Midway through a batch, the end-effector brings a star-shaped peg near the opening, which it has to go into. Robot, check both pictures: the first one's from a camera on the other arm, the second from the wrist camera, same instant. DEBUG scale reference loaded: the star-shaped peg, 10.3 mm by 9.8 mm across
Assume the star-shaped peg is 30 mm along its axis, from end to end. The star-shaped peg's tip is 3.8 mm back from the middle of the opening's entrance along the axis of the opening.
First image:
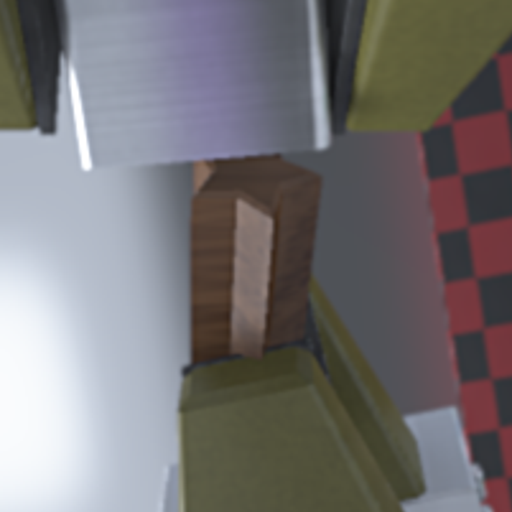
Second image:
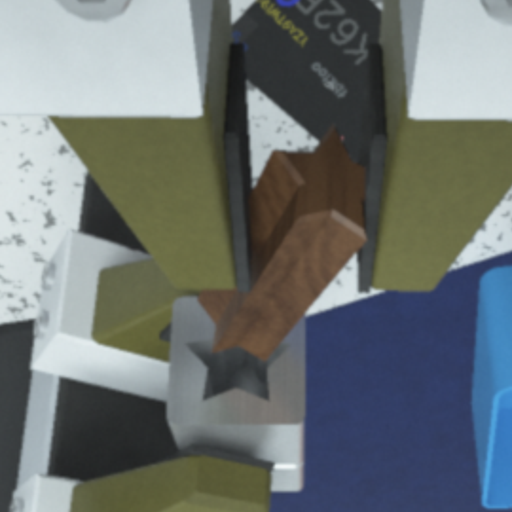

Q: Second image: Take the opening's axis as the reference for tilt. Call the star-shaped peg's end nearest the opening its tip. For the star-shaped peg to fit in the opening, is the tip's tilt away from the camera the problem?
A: Yes

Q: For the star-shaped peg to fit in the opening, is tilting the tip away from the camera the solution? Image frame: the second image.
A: No

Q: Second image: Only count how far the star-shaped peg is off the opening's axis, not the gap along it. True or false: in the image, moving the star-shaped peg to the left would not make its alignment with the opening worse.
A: True

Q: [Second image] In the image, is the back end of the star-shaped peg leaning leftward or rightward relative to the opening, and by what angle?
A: Rightward, 18°

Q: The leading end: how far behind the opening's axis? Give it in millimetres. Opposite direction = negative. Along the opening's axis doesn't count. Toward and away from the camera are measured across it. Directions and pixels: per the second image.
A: +3

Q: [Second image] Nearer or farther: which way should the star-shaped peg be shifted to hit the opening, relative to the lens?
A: Nearer
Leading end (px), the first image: (250, 169)
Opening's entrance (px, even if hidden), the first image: (209, 123)
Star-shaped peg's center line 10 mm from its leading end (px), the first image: (245, 268)
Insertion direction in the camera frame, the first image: [-0.11, -0.82, -0.56]
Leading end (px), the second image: (239, 322)
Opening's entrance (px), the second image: (237, 359)
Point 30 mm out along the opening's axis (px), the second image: (211, 187)
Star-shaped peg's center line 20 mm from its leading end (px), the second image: (293, 240)
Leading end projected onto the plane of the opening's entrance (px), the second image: (241, 339)
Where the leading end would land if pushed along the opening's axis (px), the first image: (246, 118)

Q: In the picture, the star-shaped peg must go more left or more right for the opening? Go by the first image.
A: More left
